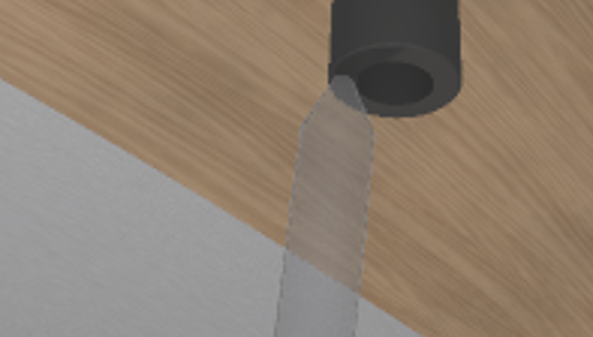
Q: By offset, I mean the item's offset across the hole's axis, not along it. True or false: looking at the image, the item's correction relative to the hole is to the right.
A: True
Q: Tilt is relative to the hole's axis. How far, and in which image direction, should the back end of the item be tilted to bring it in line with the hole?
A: 3.2° to the right
